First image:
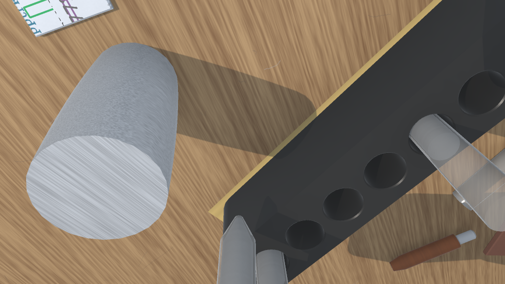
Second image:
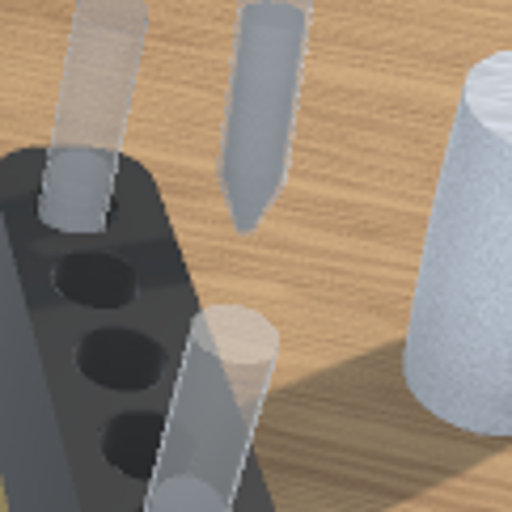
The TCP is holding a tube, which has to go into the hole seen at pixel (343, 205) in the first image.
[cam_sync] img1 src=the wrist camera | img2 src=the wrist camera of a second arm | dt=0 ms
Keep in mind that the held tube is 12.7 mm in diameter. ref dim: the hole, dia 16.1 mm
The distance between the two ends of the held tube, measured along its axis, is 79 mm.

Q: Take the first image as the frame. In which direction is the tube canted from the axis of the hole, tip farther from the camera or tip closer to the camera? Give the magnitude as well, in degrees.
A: Closer, 7 degrees
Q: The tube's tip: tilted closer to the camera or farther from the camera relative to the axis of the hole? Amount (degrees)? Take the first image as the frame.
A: Closer, 7 degrees
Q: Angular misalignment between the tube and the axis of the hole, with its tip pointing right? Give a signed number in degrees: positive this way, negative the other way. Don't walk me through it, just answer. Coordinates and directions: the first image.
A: 4
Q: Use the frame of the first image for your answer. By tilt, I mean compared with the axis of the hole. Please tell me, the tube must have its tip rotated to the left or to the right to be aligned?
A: To the left.
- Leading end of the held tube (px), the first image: [238, 218]
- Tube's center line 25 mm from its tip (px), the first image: [236, 275]
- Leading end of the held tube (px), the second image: [243, 231]
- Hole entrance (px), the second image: [121, 356]
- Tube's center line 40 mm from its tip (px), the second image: [271, 35]
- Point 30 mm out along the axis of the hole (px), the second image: [153, 220]
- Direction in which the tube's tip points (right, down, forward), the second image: [-0.07, 0.84, 0.55]
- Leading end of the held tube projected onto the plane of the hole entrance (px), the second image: [239, 247]
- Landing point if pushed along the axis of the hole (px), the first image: [238, 211]
